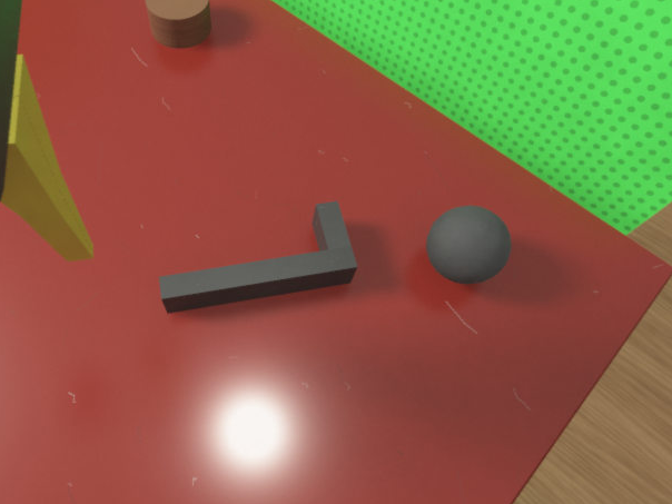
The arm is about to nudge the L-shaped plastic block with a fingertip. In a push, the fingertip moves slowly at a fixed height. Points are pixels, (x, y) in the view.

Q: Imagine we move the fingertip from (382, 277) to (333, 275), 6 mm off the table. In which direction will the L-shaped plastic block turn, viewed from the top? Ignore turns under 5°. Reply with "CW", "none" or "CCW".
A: none
